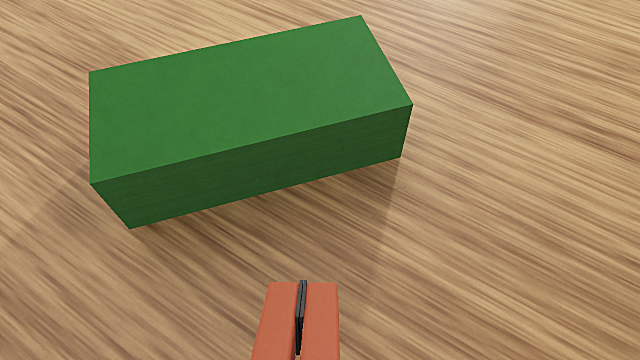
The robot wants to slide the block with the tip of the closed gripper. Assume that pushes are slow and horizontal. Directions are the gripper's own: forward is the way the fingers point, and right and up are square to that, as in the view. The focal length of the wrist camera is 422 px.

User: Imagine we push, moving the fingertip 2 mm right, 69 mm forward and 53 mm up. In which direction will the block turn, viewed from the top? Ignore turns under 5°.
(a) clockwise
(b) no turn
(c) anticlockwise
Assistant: c

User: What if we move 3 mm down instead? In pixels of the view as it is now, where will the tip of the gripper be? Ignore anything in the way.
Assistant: (303, 306)

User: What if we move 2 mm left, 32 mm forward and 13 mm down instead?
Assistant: (304, 278)

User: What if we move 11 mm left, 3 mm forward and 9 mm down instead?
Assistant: (270, 316)

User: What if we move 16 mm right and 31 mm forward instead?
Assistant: (349, 250)

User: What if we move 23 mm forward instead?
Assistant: (307, 260)

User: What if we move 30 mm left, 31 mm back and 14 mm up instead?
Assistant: (169, 324)
